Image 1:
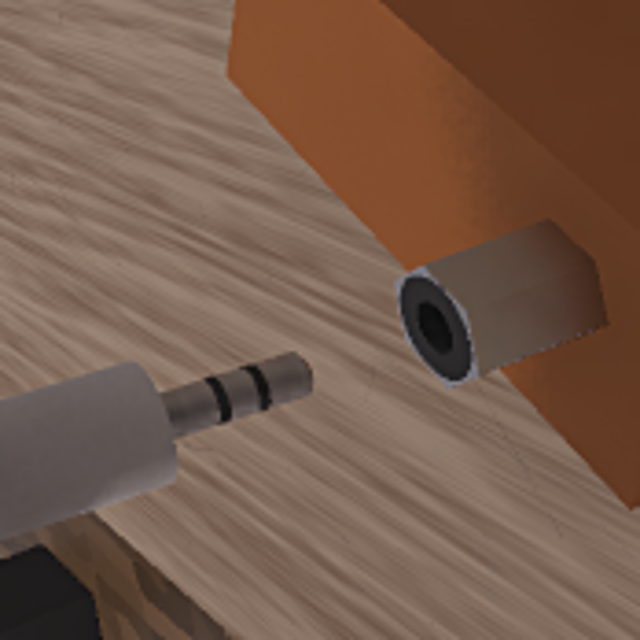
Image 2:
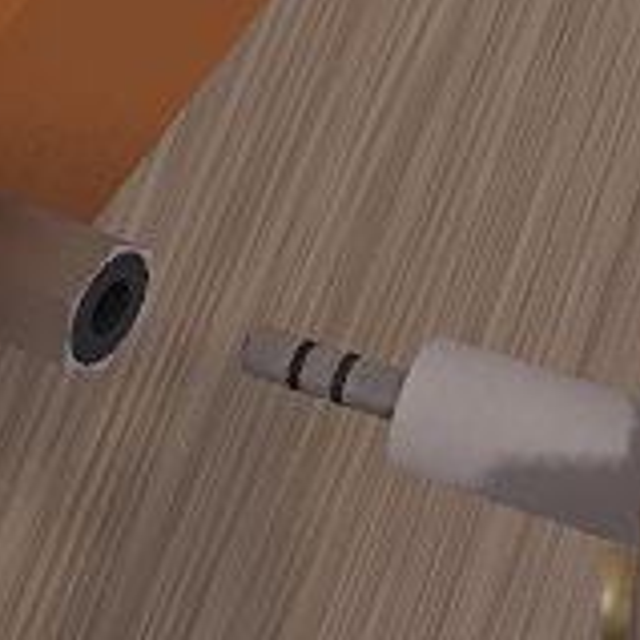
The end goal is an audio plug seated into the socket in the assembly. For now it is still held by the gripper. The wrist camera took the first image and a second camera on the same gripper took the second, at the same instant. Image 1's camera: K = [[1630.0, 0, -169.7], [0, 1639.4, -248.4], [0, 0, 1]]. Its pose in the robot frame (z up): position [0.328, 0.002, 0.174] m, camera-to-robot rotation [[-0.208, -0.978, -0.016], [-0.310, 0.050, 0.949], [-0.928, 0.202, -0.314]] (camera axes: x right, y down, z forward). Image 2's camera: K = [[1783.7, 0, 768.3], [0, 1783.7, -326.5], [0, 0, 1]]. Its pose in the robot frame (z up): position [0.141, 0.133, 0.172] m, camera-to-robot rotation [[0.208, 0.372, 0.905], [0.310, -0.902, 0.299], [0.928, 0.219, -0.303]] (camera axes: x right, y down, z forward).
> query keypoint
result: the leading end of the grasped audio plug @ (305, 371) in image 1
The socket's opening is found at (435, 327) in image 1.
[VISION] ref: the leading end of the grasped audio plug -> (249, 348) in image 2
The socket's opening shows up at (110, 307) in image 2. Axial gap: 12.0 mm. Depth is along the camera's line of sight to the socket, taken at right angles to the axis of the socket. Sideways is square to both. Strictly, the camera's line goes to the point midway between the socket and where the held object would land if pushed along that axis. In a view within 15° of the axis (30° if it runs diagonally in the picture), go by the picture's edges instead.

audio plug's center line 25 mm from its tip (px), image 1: (18, 463)
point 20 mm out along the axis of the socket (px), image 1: (227, 408)
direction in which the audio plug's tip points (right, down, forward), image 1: [0.95, -0.18, 0.26]
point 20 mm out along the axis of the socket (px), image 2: (337, 398)
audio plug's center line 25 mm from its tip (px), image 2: (563, 447)
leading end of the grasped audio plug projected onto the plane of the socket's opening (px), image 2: (115, 294)
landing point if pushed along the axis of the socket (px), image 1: (427, 324)
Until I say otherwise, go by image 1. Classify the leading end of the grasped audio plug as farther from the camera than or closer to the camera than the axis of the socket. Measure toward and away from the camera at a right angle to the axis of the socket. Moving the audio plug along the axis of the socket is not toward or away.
farther
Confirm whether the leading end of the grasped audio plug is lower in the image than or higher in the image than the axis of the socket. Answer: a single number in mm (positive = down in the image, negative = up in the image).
-0.4
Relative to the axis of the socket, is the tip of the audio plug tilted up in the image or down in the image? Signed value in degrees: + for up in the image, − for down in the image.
-3
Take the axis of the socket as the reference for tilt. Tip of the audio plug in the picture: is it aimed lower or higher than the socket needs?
lower
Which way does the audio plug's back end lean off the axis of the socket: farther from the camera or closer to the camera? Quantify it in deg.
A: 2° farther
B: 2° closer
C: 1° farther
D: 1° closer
A
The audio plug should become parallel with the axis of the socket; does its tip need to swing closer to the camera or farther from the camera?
farther
